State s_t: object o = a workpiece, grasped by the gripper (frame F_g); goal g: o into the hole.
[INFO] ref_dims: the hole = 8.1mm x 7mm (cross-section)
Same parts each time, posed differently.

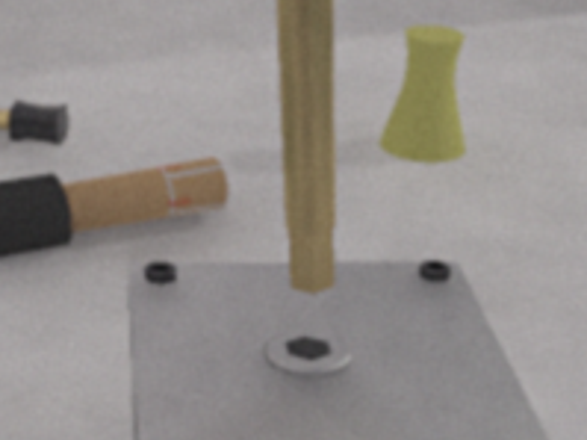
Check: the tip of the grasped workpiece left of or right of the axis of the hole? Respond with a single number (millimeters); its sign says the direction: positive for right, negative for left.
-0.1
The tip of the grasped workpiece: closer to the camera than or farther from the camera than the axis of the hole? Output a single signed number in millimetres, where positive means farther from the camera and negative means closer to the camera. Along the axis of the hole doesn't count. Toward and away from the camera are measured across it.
-0.1
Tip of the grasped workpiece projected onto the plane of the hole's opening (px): (307, 348)

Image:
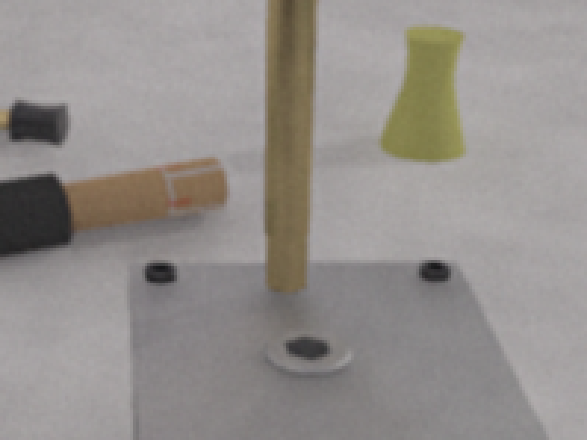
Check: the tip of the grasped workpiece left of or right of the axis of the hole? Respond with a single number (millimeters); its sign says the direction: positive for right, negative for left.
-4.3
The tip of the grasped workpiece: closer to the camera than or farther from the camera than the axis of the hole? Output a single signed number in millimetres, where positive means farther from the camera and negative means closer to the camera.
20.7
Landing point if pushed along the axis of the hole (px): (285, 287)

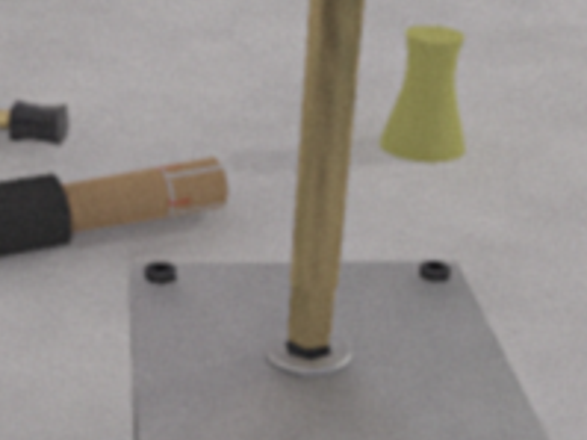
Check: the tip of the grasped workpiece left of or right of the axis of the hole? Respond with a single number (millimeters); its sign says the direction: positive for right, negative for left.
0.1
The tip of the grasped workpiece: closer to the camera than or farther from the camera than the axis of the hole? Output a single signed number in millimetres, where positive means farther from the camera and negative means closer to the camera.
1.4
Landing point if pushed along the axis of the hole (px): (309, 343)

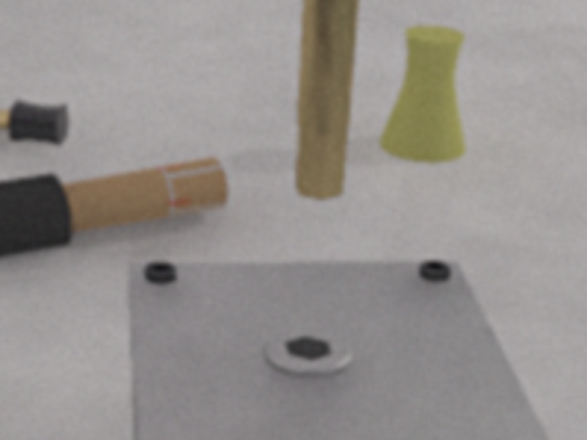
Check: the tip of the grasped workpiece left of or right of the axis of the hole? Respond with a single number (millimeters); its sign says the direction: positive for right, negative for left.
0.0
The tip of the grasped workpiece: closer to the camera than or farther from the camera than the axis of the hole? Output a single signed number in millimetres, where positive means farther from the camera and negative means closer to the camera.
0.0
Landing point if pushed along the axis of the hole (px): (308, 348)

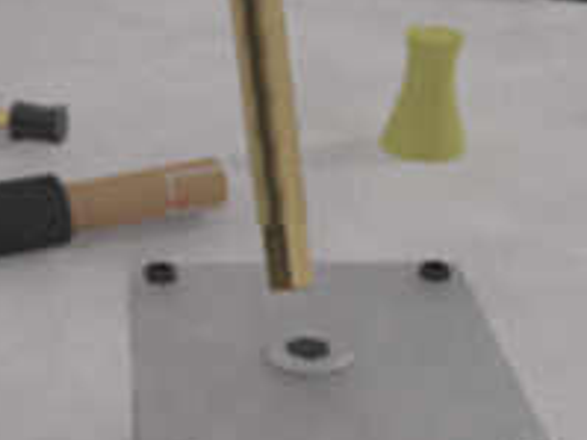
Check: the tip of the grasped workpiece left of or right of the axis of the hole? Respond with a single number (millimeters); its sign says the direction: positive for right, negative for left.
-3.3
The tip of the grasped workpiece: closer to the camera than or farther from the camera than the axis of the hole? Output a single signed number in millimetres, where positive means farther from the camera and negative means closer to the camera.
-0.8
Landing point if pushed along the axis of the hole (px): (287, 349)
